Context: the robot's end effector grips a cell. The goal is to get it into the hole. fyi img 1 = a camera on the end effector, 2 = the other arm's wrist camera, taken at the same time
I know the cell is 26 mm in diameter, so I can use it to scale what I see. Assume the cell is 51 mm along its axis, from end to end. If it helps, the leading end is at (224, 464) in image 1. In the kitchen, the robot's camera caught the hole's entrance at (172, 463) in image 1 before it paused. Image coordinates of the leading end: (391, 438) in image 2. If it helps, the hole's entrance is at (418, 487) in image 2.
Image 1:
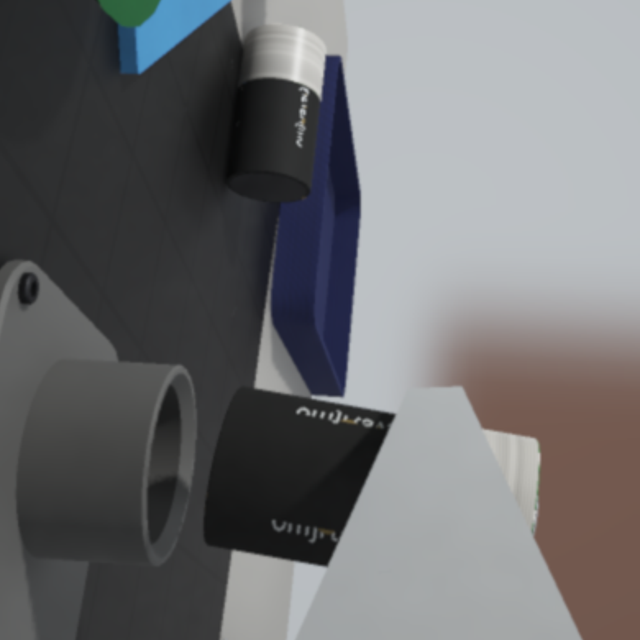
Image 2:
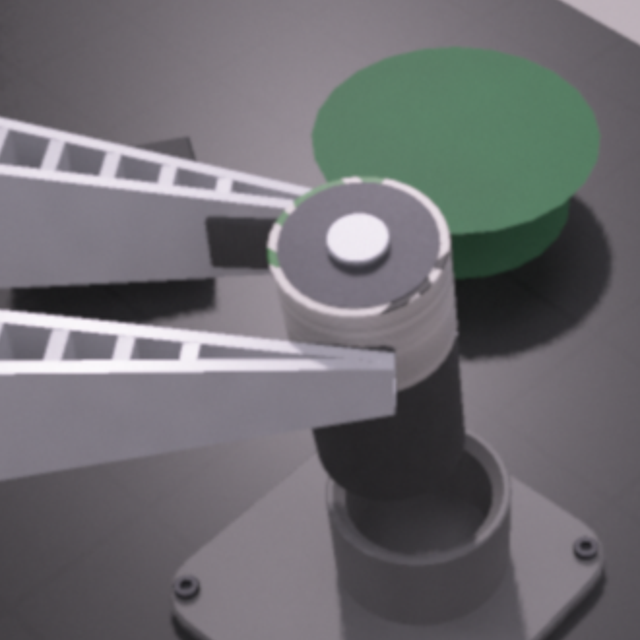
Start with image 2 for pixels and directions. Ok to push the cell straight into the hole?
Not yet. Tilt the cell's back end 3° right and 6° away from the camera, pivoting on its leading end. Shift the cell 4.2 mm right and 3.7 mm toward the camera. Then slide it straight in.
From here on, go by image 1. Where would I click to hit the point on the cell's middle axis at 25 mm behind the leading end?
(374, 491)
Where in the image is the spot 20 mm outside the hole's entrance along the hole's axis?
(290, 471)
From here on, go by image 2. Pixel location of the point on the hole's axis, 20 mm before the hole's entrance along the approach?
(414, 413)
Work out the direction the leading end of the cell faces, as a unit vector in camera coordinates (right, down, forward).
[0.00, 0.47, 0.88]
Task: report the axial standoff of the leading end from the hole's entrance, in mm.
9.8
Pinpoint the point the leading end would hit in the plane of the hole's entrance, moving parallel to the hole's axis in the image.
(394, 473)
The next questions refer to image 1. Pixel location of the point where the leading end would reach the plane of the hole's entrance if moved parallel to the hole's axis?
(165, 460)
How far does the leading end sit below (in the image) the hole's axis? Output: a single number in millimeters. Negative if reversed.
-0.5
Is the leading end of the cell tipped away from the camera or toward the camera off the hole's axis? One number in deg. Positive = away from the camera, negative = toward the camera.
-2
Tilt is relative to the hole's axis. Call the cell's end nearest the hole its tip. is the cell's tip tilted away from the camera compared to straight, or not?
no
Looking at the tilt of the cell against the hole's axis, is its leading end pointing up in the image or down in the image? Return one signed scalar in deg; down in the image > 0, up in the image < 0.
-6
